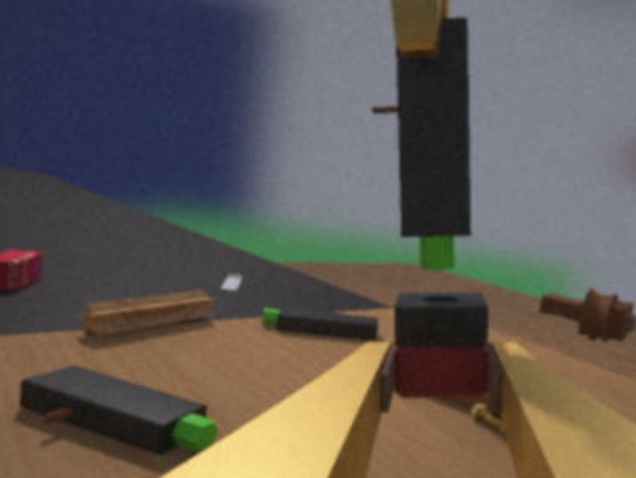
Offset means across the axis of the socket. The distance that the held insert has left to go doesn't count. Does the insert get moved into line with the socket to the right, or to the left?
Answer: right
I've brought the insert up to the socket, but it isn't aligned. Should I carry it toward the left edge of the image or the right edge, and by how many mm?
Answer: The right edge, 1 mm
